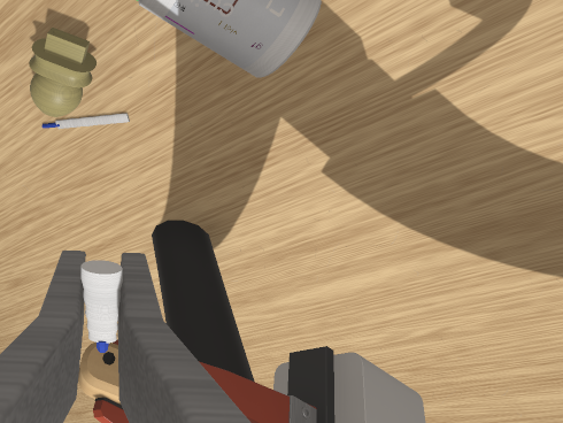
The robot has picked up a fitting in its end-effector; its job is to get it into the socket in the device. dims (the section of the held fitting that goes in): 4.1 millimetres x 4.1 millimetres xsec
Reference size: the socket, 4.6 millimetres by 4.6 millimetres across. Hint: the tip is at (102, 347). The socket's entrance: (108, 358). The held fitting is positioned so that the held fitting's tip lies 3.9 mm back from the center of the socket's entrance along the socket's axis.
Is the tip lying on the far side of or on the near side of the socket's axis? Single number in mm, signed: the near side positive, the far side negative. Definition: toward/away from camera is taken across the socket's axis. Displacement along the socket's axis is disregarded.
-1.7

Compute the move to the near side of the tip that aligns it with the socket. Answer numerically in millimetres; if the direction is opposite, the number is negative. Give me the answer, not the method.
1.7

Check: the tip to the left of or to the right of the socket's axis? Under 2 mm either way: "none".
left

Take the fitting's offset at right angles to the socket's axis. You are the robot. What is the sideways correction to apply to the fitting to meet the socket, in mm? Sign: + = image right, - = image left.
+3.4 mm

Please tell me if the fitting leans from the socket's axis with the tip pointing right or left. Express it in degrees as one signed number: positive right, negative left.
3

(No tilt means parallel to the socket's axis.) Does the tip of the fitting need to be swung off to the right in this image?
No.

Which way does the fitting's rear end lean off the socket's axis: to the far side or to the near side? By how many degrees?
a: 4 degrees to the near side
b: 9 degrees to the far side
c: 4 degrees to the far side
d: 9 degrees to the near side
d

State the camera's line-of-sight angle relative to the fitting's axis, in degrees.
11

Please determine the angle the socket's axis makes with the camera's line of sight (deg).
18

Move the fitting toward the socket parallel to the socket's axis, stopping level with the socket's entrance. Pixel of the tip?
(101, 350)

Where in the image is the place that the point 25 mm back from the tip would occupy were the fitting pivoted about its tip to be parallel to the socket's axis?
(110, 320)
